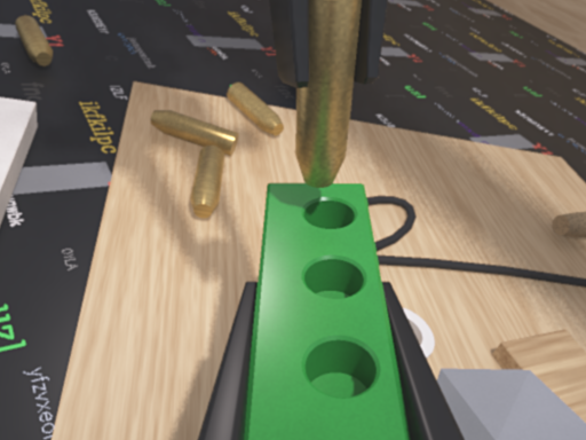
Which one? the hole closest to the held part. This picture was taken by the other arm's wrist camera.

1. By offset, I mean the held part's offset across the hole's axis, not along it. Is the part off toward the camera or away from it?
away

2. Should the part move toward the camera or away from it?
toward

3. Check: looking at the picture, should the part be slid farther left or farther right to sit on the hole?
Farther right

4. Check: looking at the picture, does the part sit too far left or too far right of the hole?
Too far left
